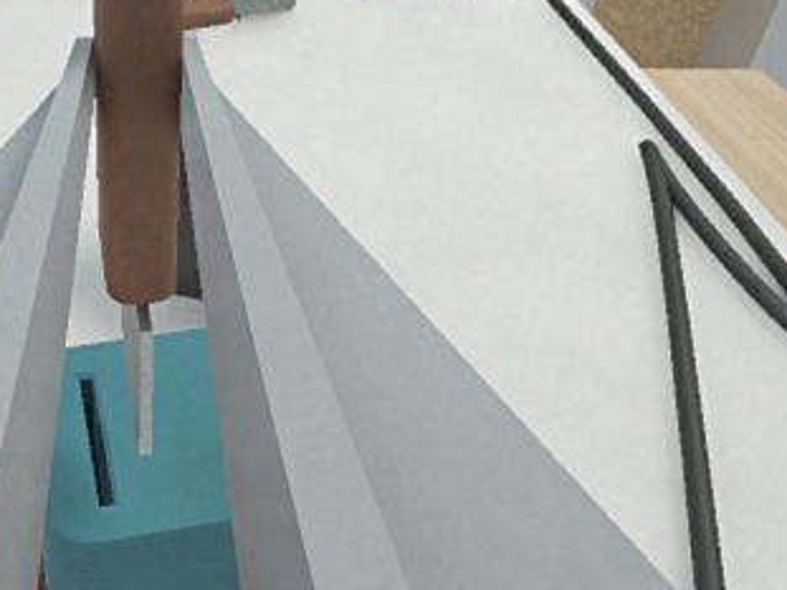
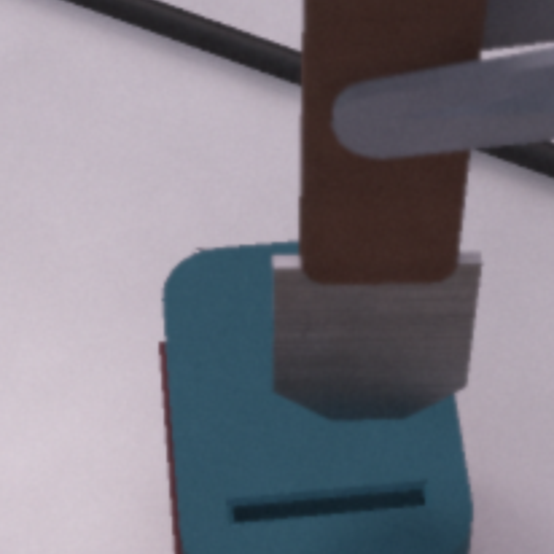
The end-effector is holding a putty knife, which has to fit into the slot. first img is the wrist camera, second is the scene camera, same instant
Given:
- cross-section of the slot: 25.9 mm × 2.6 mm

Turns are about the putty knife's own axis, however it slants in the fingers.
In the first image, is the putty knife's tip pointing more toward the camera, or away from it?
Away

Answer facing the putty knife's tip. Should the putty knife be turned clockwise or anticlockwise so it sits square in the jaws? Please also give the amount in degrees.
7° anticlockwise

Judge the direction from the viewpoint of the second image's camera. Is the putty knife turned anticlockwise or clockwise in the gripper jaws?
Anticlockwise

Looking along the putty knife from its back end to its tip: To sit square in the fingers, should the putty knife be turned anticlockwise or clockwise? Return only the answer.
Clockwise

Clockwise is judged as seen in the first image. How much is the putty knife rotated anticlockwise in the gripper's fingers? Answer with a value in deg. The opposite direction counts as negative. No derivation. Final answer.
7
